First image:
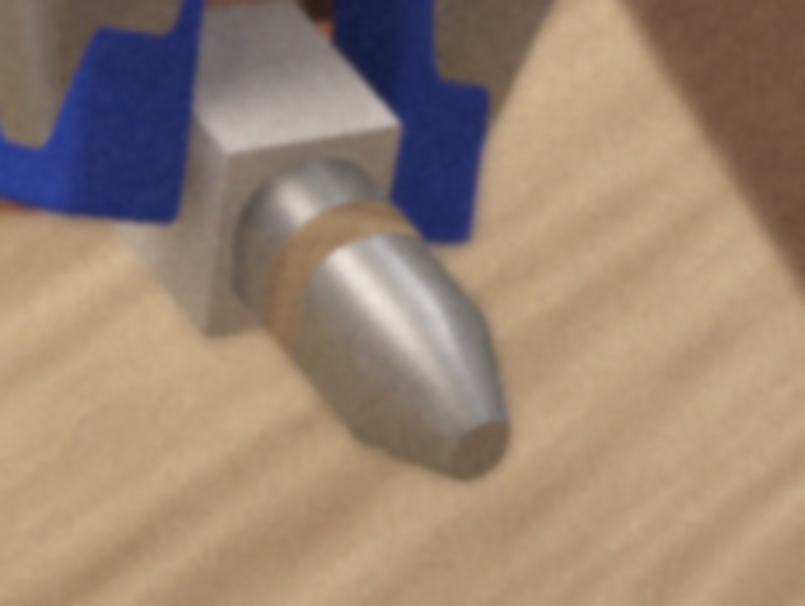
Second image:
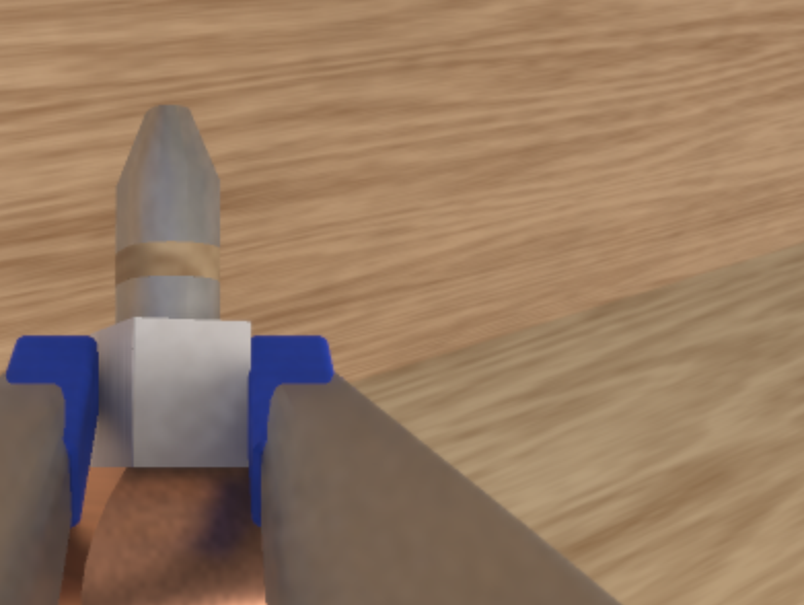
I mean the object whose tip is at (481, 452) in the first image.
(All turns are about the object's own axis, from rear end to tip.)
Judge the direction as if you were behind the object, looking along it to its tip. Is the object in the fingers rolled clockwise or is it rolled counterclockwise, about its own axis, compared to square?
Clockwise
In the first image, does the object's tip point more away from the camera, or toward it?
Toward
